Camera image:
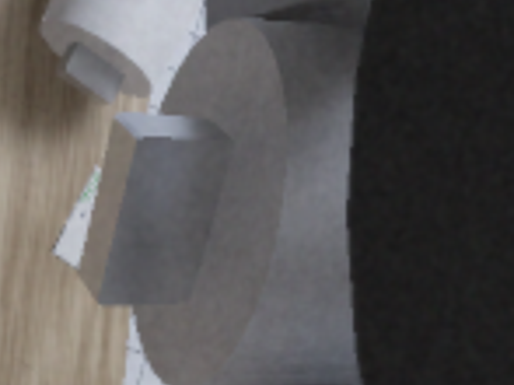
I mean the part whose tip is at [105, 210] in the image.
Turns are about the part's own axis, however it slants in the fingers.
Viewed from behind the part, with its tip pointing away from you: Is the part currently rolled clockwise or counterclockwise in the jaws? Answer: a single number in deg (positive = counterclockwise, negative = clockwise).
28
